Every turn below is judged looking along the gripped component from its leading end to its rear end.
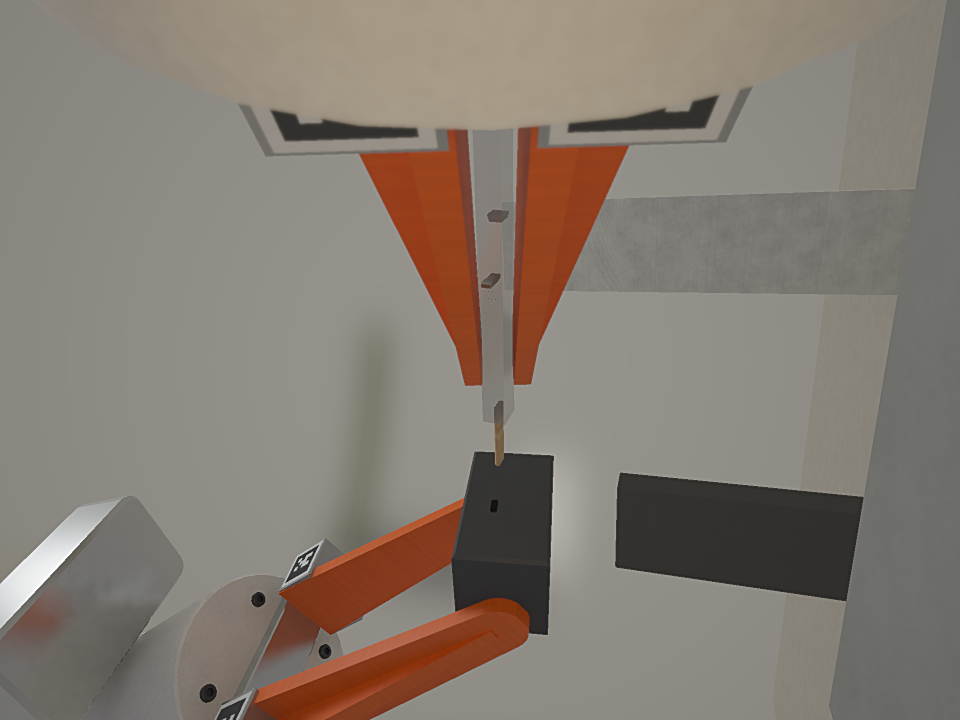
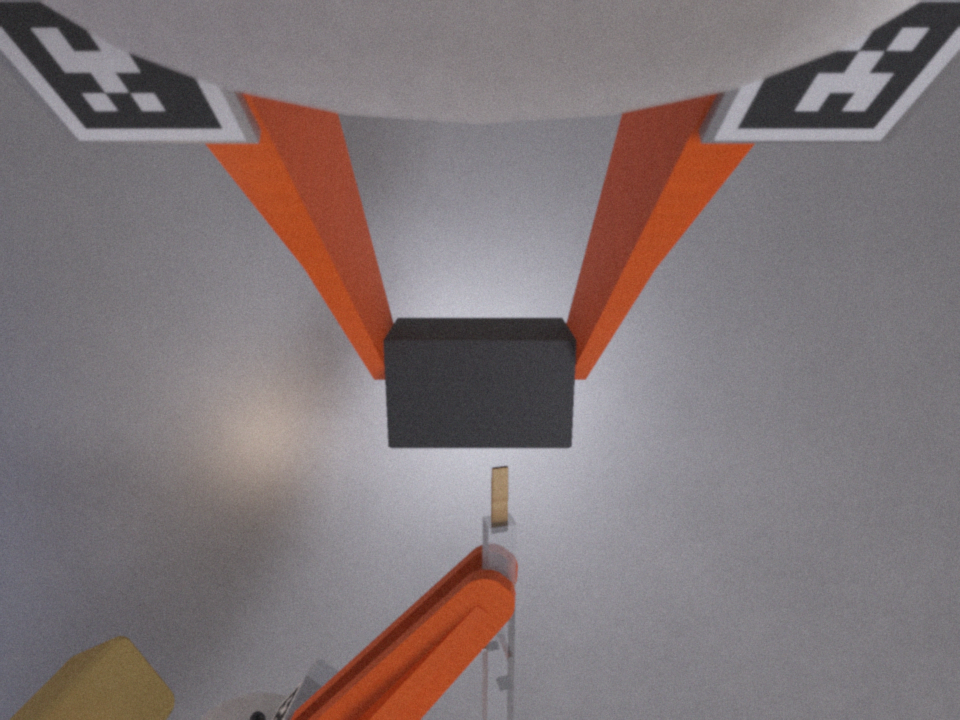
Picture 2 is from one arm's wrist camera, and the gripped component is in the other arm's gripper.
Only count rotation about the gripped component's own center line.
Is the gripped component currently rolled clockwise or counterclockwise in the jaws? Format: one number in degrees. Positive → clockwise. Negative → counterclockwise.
-21
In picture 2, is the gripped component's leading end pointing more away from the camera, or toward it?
toward
